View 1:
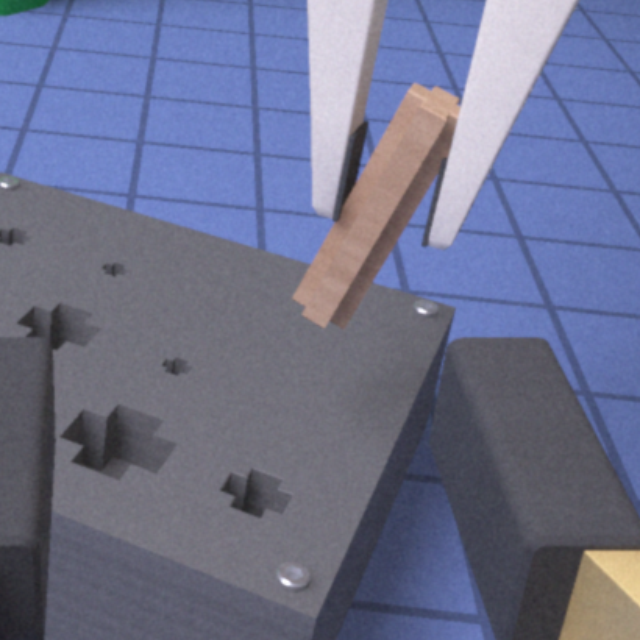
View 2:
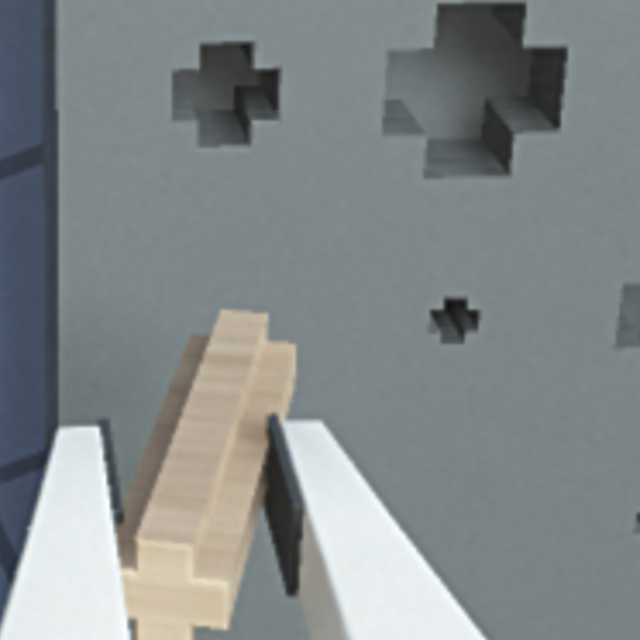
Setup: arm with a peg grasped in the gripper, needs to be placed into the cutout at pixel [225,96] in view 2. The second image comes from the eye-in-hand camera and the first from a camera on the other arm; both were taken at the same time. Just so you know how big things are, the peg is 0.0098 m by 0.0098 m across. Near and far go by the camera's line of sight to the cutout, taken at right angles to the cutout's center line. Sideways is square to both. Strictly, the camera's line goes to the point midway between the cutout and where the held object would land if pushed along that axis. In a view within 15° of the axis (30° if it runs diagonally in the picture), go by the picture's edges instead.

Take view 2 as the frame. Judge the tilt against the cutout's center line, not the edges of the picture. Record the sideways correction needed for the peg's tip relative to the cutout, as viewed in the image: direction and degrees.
Left, 16°
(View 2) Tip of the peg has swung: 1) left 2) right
2
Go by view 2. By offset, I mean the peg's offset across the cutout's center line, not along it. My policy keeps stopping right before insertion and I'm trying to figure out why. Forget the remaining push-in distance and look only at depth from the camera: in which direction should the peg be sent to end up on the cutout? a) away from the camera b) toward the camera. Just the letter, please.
b
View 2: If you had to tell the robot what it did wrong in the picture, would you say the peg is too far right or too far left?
I'd say it's too far left.
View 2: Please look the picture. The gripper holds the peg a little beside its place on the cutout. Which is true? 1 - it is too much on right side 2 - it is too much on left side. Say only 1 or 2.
2
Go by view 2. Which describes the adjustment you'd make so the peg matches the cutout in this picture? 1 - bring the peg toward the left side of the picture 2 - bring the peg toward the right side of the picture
2
